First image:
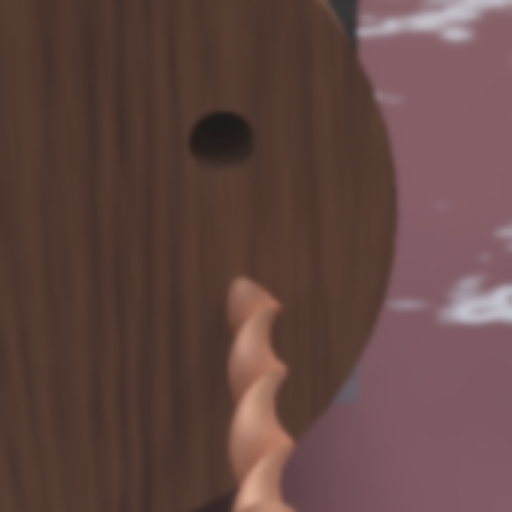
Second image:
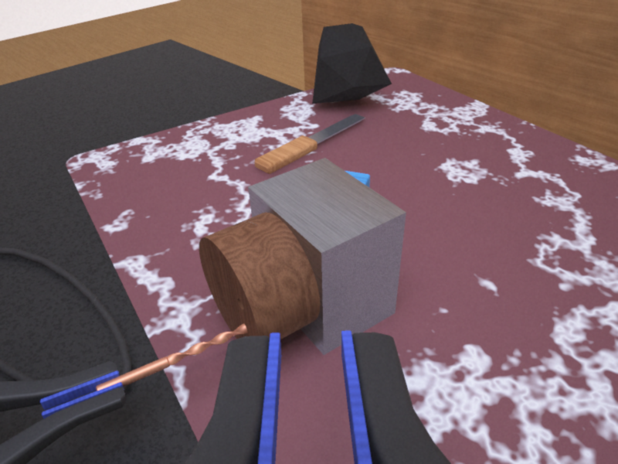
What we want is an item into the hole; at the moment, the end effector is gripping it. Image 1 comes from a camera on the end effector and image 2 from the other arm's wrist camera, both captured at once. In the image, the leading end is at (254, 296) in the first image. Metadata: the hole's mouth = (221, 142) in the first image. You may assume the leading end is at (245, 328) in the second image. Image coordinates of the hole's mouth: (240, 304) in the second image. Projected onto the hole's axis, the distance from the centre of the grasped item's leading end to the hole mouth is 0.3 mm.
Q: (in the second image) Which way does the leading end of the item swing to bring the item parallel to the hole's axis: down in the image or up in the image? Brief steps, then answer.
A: Leading end at (245, 328)
50 mm back along its center line: (135, 375)
If it were straight, that would be at (138, 383)
The difference has a component of 8.9 px up in the image
At about 2.44 px/mm, that's 8.9 / 2.44 = 3.6 mm
Its tail end leans asin(3.6 / 50) = 4° that way, so its leading end points down in the image
Final answer: Up
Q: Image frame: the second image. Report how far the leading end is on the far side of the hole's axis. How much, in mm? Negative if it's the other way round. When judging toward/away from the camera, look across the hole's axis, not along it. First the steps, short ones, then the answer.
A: The second image: leading end at (245, 328), hole at (240, 304)
The first image: leading end at (254, 296), hole at (221, 142)
Let g be the gap along the axis, d the offset away from the second image's camera, and s the offset downward in the second image
s ≈ 10.6 mm
In the second image it looks 2.5 mm out along the axis: 0.97 g + 0.25 d - 0.01 s = 2.5
In the first image it looks -0.6 mm across the axis (right is positive): -0.79 d + 0.61 s = -0.6
Solving: g = 0.4 mm, d = 8.9 mm
Final answer: 8.9
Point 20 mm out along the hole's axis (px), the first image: (247, 240)
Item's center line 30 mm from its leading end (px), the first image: (263, 480)
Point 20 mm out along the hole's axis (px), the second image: (198, 324)
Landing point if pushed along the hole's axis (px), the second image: (246, 327)
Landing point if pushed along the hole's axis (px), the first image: (253, 294)
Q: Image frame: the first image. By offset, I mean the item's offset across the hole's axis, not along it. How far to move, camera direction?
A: 13.8 mm toward the camera.
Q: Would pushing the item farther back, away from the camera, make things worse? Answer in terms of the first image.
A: Yes
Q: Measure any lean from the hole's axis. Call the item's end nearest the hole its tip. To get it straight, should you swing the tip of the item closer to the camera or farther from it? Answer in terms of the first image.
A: closer
